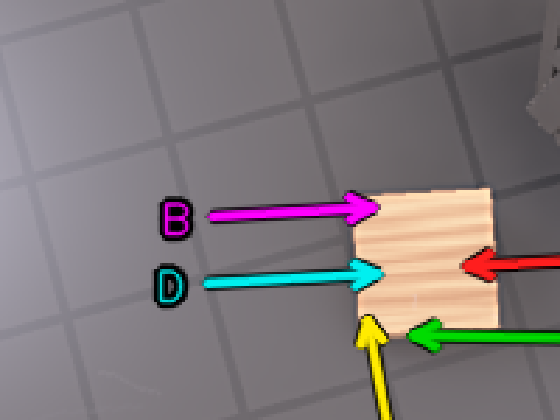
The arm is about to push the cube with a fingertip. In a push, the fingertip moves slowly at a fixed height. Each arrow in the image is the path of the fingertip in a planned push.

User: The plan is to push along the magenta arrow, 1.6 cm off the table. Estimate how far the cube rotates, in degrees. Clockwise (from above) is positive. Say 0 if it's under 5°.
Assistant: 43
